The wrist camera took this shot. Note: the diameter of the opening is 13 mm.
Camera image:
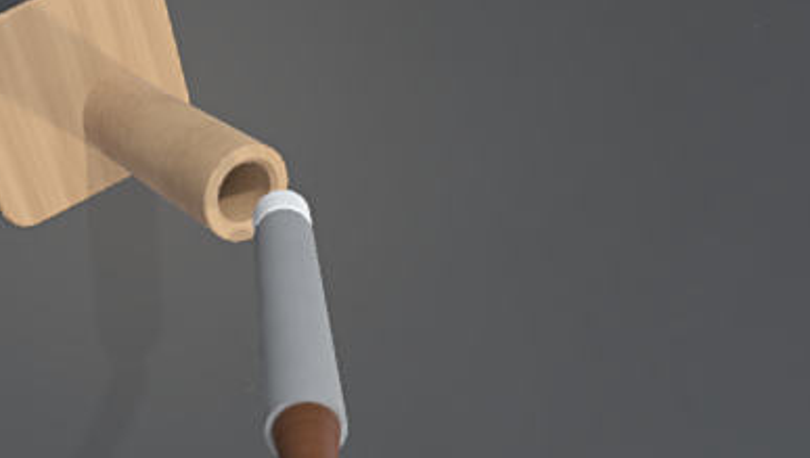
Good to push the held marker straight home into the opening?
No. Swing the held marker's tail end 17 degrees up in the image and 26 degrees away from the camera, pivoting on its leading end. Then guide it straight in.
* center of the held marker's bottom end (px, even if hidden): (280, 215)
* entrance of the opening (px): (247, 194)
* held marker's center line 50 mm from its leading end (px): (295, 341)
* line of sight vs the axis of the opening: 39 degrees
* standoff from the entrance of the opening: 12.1 mm
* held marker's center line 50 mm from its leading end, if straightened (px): (452, 322)
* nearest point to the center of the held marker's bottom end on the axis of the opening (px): (279, 214)
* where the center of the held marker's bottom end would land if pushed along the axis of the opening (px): (248, 195)
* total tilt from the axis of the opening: 31 degrees
